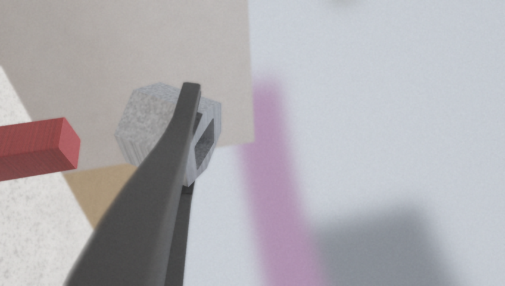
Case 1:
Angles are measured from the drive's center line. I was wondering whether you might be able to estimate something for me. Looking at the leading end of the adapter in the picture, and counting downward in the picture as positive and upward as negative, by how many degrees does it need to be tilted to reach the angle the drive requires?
+27°

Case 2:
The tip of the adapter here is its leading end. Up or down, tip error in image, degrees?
Up 27°

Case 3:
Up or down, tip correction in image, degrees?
Down 27°

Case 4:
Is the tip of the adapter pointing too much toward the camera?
No

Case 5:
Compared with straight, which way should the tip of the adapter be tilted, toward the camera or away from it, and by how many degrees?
Toward the camera, 22°

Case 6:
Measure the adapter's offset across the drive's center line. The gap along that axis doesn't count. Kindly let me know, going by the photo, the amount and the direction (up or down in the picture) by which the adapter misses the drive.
Up, 4 mm
